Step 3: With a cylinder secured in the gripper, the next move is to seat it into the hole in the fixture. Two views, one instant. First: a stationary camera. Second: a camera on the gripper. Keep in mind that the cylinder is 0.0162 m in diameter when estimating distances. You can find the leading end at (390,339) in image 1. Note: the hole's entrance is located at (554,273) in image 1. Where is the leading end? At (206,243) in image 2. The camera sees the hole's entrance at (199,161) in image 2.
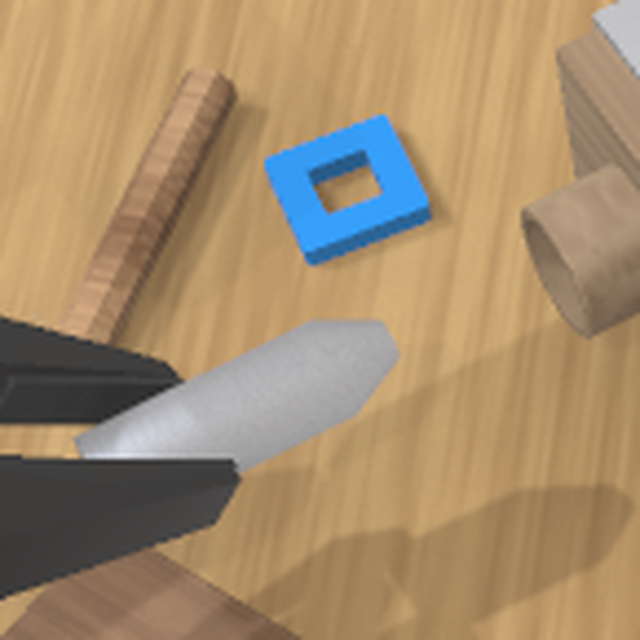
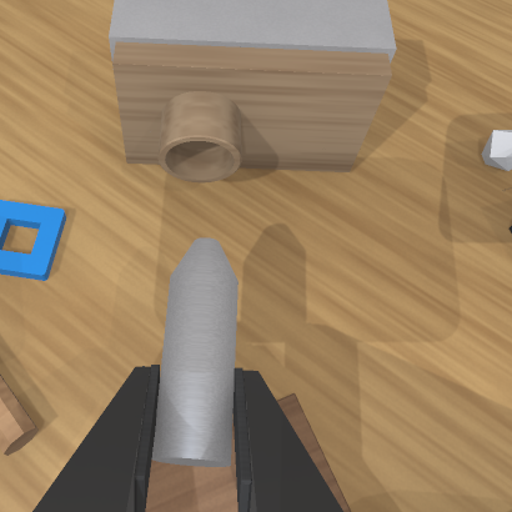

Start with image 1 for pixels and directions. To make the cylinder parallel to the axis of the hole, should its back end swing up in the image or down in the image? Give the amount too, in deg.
Down, 0.4°

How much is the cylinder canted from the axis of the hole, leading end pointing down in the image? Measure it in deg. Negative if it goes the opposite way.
0.4

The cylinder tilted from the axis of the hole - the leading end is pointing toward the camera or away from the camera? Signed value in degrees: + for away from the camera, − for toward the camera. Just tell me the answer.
-2.9

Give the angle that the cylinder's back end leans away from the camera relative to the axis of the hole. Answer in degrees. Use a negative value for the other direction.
2.9

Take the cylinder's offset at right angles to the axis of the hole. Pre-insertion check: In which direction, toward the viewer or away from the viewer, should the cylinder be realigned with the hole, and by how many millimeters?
Away from the viewer, 8 mm

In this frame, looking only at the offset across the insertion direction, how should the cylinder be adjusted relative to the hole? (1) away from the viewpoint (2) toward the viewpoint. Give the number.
1
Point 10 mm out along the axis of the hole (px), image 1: (499,301)
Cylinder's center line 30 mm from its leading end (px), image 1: (213,427)
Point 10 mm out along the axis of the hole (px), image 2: (198,191)
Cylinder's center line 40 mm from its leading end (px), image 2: (194,414)
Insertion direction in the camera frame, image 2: [0.03, -0.85, 0.52]
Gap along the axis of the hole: 30 mm
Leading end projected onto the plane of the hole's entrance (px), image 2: (209,145)
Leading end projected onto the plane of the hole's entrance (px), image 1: (557,254)

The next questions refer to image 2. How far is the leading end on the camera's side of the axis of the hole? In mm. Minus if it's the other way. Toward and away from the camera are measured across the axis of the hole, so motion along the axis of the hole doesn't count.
8

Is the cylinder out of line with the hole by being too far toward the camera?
Yes
